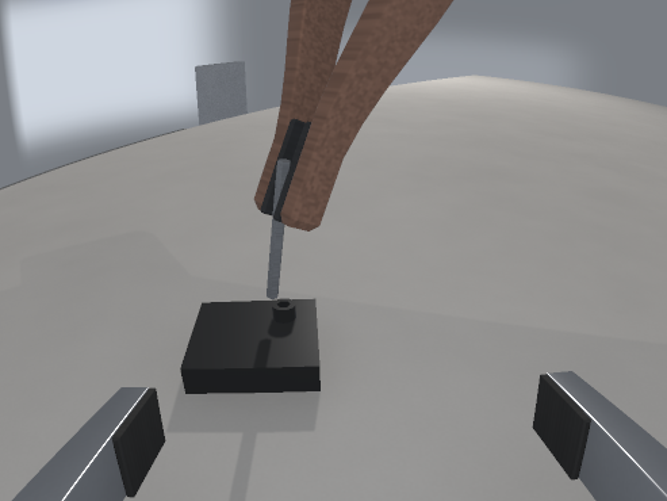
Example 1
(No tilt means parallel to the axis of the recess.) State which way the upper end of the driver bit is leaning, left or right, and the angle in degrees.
Right, 7 degrees
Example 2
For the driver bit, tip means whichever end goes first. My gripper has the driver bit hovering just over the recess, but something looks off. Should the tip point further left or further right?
Further right.
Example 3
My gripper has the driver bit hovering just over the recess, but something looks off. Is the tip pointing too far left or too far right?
Too far left.
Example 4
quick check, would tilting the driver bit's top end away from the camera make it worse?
no
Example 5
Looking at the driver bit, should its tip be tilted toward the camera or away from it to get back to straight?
toward
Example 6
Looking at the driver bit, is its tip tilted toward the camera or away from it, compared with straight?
away
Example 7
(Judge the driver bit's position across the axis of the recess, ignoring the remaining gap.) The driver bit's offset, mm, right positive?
-2.8 mm
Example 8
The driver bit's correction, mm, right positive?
2.8 mm
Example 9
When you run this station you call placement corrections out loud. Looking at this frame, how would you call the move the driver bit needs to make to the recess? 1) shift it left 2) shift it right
2
